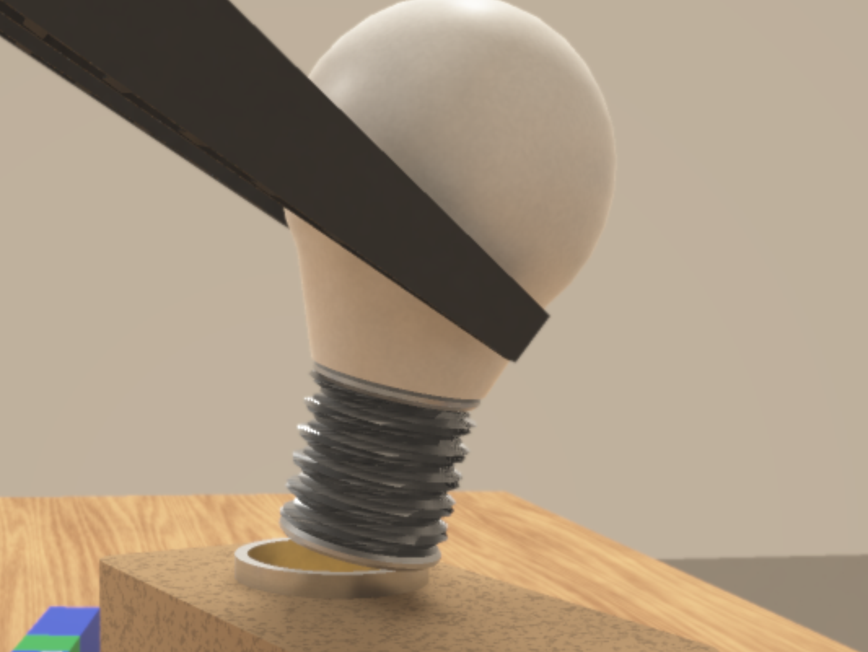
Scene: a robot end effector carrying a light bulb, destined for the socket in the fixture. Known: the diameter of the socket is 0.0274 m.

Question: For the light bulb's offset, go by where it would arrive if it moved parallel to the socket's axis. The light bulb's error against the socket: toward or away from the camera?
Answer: Toward
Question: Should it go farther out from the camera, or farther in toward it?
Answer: Farther out from the camera, 13 mm.
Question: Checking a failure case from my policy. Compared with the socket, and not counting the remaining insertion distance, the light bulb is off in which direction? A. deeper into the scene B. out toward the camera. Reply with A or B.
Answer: B
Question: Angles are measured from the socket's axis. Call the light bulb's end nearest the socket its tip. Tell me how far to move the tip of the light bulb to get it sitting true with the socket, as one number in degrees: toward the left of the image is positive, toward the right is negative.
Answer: -11.4°
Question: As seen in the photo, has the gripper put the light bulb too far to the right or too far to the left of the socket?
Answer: It has put it too far to the right.
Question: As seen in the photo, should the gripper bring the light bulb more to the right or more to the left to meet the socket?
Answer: It should bring it more to the left.
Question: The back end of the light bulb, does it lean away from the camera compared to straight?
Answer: No
